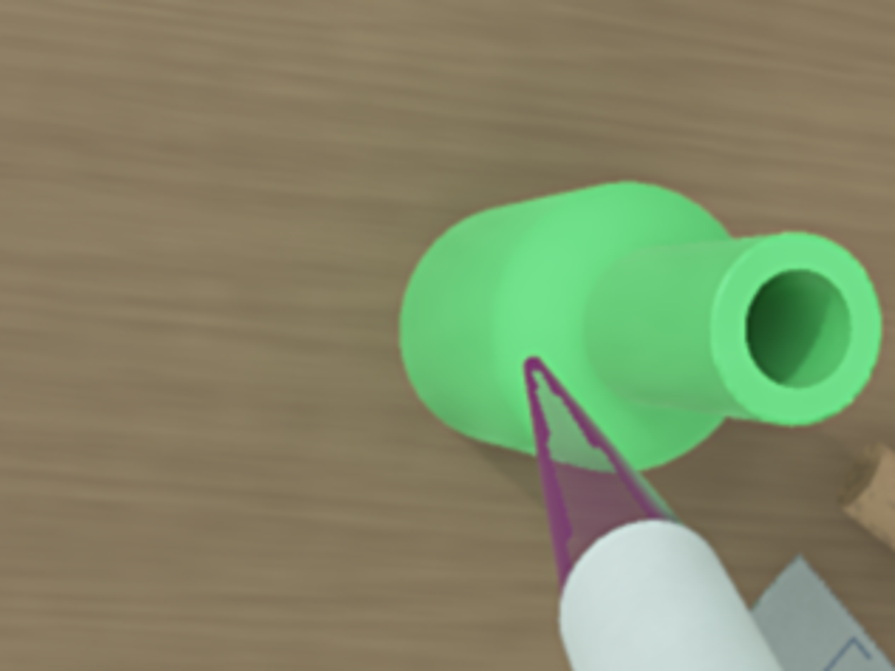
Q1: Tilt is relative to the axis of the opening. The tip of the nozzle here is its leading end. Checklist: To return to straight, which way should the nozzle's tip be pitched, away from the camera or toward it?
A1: The tip should be pitched 3.7° toward the camera.

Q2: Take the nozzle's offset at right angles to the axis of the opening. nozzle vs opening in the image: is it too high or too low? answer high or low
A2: low

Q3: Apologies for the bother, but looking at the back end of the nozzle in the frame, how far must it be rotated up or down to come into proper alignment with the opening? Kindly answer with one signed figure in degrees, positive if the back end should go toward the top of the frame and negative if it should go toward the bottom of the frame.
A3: +15.4°

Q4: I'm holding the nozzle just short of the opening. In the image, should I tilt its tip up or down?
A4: Down

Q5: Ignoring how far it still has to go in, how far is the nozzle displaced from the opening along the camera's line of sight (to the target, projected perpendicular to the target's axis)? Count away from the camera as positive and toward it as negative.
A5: -32 mm

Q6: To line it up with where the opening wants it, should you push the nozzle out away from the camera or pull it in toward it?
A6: Push out
